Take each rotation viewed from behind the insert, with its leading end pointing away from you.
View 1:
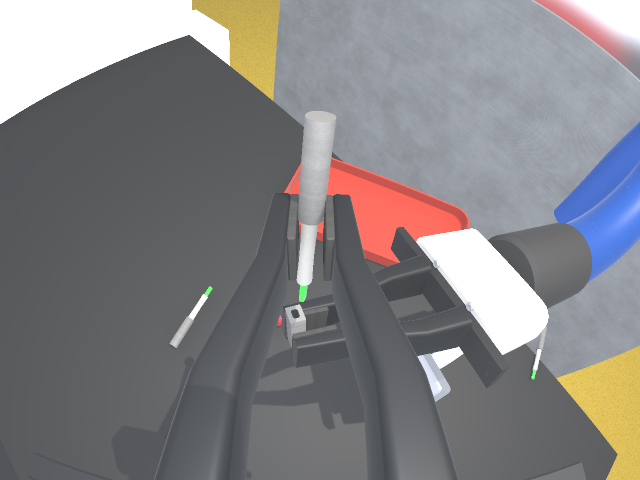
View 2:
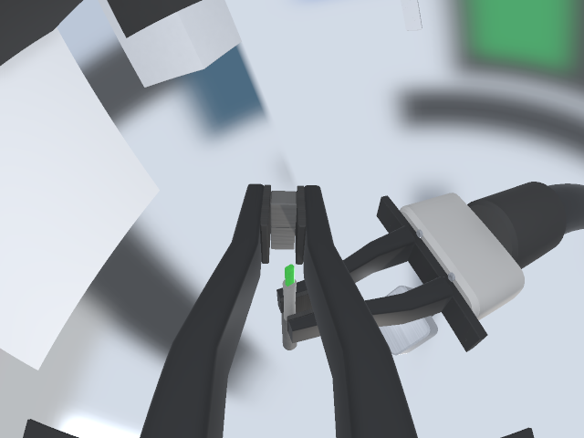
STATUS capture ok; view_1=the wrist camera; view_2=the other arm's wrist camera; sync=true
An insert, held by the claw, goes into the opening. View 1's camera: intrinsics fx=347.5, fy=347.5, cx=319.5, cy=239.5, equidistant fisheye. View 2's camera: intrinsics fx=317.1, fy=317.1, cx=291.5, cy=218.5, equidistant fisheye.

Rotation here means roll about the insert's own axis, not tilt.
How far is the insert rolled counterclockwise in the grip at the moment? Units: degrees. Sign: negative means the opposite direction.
-18

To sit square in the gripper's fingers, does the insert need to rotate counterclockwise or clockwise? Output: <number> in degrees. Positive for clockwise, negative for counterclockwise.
-18

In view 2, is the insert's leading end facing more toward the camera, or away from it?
Toward
